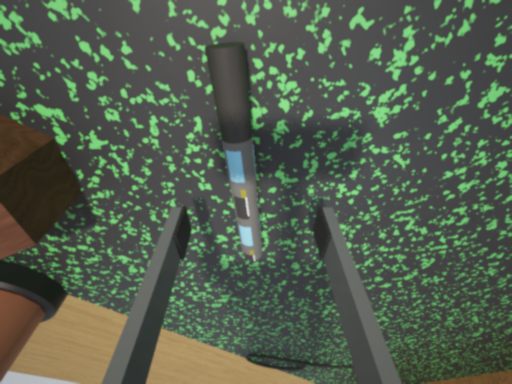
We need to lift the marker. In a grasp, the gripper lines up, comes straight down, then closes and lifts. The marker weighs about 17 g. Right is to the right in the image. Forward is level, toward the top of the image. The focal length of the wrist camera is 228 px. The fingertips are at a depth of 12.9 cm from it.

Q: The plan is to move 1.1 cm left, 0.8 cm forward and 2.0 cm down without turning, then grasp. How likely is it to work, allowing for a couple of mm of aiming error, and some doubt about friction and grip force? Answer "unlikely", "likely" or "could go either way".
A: likely

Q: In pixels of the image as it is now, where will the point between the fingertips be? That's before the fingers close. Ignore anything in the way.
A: (233, 184)
